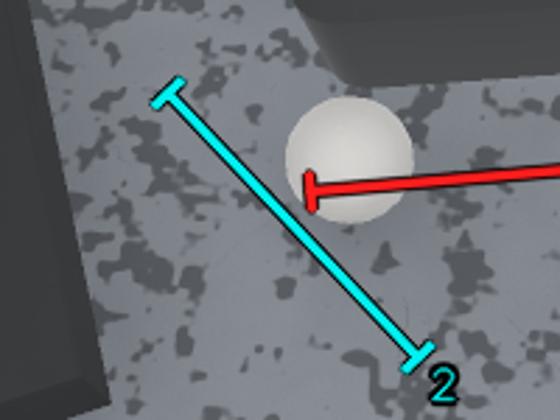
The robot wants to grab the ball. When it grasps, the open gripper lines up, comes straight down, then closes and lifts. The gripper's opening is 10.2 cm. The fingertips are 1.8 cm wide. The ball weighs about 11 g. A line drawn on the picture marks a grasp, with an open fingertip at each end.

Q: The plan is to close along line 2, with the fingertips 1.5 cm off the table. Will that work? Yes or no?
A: No
